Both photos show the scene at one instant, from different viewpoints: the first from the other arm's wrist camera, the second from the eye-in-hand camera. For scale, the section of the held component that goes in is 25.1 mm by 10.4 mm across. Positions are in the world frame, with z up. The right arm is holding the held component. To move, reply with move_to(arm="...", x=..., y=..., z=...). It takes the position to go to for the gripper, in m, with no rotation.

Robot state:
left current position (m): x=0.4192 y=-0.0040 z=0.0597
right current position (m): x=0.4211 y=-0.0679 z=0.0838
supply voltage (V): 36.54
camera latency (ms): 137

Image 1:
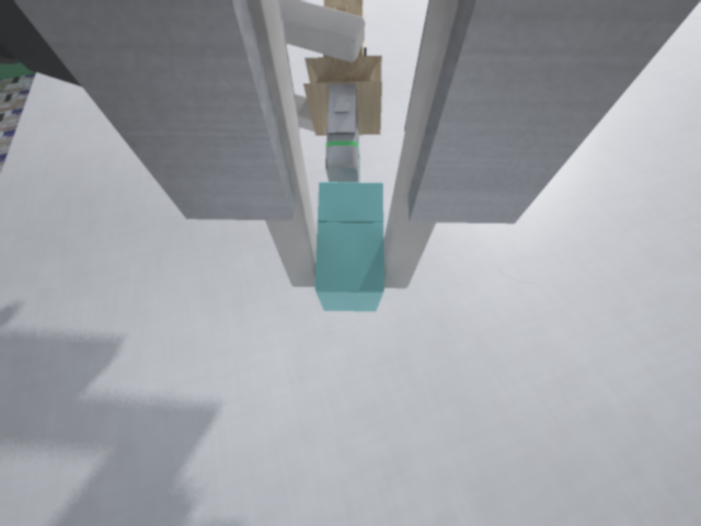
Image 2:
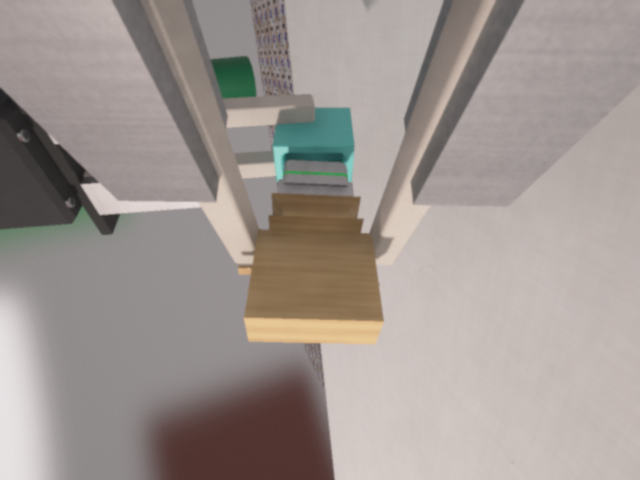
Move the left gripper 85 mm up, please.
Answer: move_to(arm="left", x=0.4192, y=-0.0040, z=0.1447)
